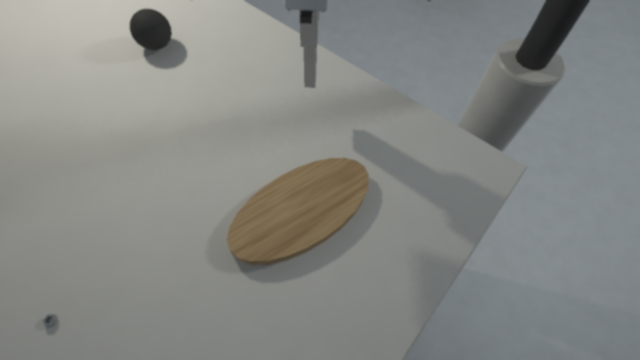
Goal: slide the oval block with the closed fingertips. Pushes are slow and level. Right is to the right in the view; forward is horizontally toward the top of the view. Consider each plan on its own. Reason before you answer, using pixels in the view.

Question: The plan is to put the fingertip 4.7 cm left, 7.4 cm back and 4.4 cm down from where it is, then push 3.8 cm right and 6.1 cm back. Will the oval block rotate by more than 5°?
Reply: Center of mass: (301, 208)
Path: (268, 155) to (300, 203)
Looking along the push, its line passes 0.2 cm left of the center of mass.
That leaves almost no lever to turn it.
Answer: No.

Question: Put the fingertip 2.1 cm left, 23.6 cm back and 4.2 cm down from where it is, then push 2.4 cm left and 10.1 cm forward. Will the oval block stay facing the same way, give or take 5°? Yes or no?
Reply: Center of mass: (301, 208)
Path: (284, 300) to (266, 201)
Looking along the push, its line passes 3.5 cm left of the center of mass.
Pushing on the left turns it clockwise.
Answer: No

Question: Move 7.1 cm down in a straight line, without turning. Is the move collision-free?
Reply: Path of the gripper's tip: (310, 80) to (310, 119)
Height above the table: 5.1 cm to -2.0 cm
After 5.2 cm, a finger hits the table at (306, 108).
Answer: No.
